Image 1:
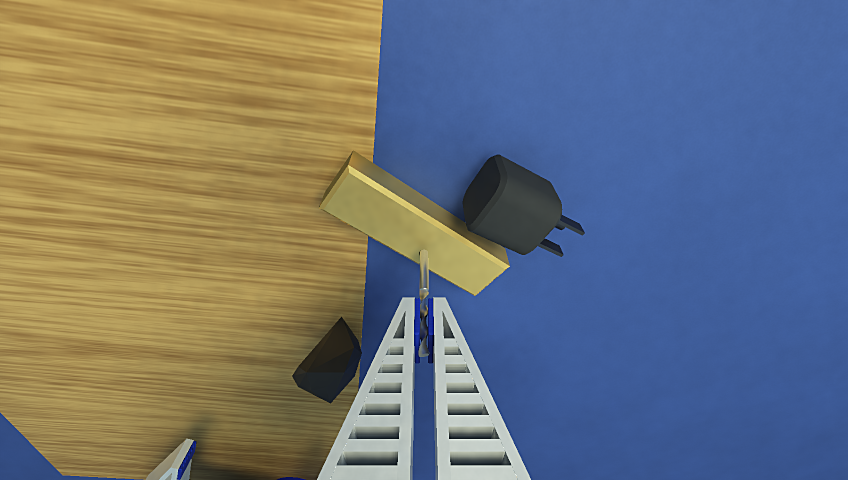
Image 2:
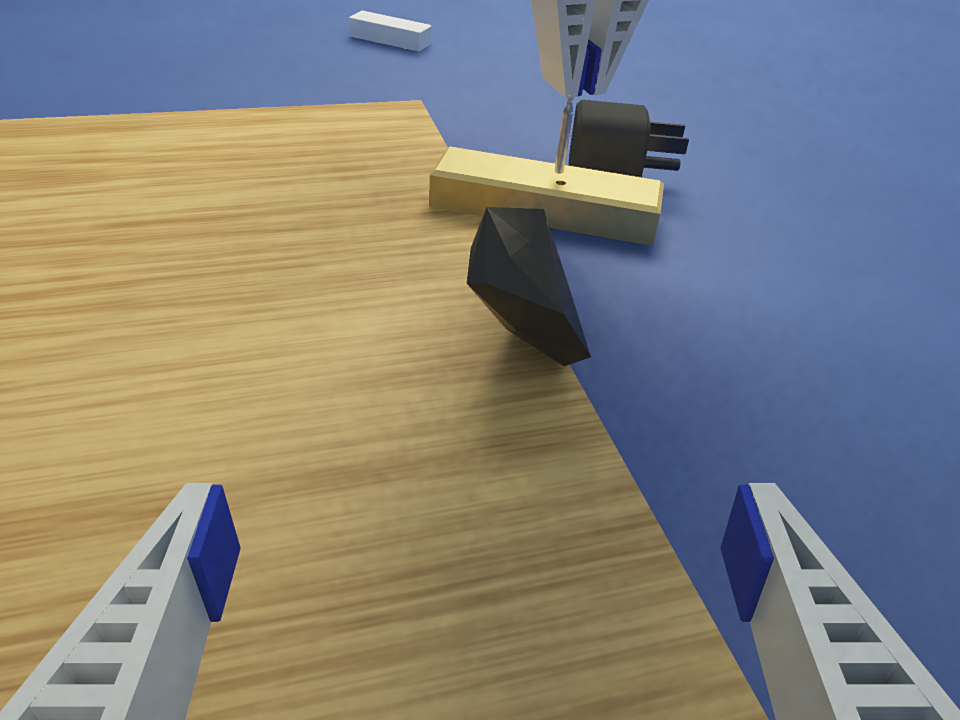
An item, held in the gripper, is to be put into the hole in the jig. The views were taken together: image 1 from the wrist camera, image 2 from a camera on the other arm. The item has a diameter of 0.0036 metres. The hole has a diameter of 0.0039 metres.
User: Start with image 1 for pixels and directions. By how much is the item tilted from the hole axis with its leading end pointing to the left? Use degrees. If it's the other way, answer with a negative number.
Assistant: 0

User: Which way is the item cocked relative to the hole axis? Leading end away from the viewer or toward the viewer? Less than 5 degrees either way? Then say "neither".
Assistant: neither

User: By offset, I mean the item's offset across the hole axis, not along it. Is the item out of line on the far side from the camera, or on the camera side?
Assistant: On the camera side, 2.9 mm.

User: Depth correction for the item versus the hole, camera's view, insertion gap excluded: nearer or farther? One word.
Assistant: farther
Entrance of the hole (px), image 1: (423, 253)
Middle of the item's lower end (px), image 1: (424, 252)
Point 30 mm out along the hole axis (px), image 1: (423, 303)
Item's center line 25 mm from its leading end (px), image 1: (424, 295)
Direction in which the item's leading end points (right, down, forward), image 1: [0.00, -0.62, 0.78]
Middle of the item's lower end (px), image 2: (558, 172)
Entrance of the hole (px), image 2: (561, 182)
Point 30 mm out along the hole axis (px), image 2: (572, 103)
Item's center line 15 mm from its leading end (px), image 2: (564, 133)
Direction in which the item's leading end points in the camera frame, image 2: [-0.07, 0.76, 0.65]
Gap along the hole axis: 2.8 mm
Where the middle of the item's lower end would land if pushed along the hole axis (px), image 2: (558, 179)
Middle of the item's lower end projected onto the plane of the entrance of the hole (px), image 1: (424, 248)
